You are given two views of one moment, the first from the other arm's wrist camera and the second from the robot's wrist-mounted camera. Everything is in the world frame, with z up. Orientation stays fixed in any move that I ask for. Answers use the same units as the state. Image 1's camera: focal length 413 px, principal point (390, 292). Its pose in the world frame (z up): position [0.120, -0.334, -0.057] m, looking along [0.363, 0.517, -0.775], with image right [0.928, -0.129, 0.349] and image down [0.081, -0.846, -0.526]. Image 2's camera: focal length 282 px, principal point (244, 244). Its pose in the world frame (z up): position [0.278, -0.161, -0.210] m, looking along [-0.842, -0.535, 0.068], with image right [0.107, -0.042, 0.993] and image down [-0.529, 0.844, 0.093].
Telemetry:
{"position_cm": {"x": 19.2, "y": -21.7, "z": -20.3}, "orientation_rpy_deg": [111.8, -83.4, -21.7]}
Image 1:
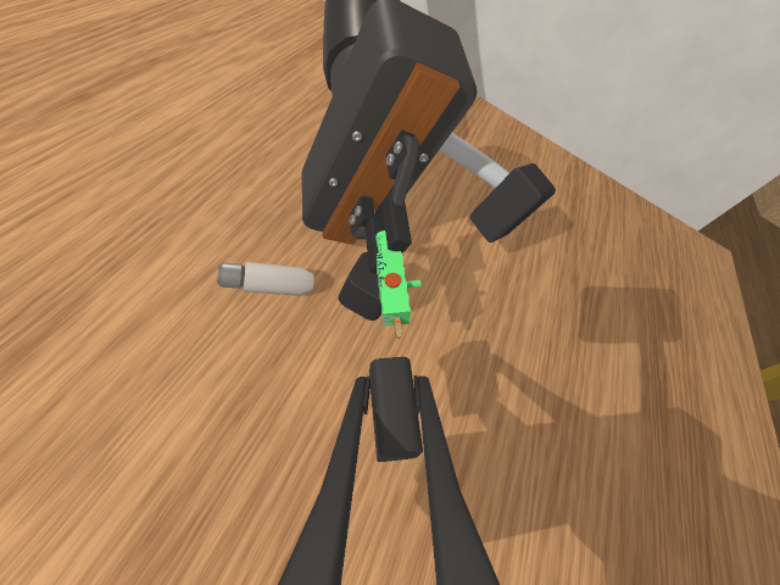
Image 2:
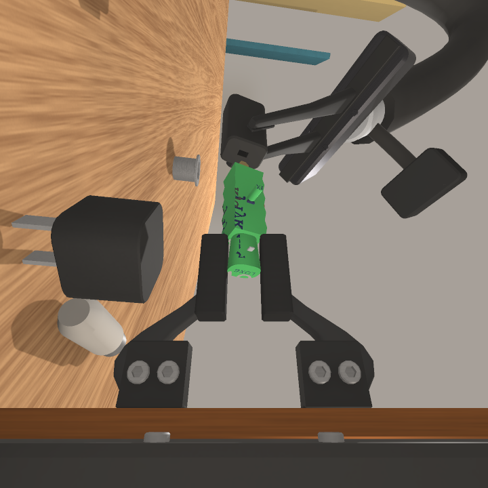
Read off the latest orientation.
[111.8, -83.4, -21.7]
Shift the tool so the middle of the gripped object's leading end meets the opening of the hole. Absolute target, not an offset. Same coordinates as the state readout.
{"x": 18.6, "y": -23.0, "z": -20.3}
